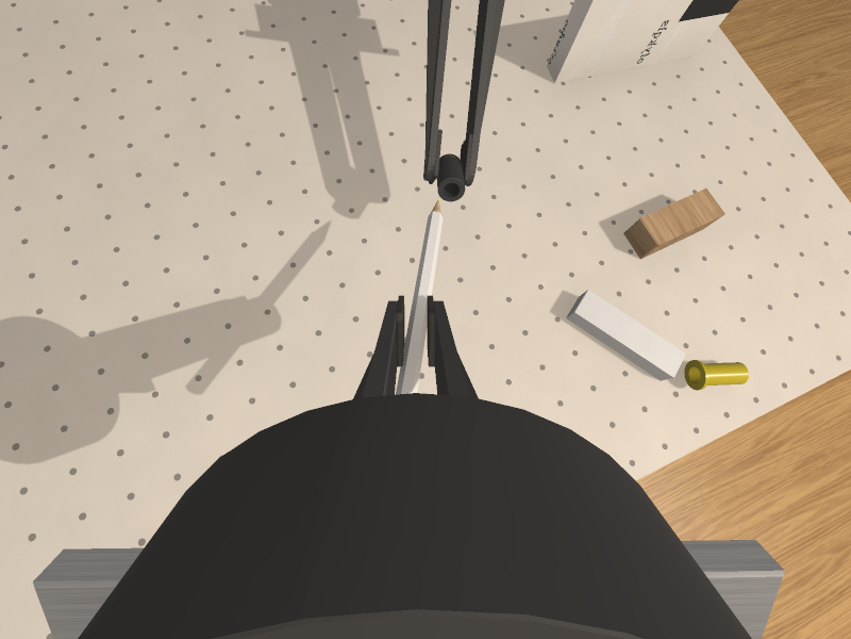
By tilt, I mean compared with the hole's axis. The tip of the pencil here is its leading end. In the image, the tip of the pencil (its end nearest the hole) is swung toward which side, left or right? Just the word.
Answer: right

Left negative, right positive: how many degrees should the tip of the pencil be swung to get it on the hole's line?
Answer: -8.0°

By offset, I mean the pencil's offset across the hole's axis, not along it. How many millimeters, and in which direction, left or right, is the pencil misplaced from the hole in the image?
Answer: 8 mm, left

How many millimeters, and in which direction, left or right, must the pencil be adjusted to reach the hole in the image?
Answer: 8 mm, right
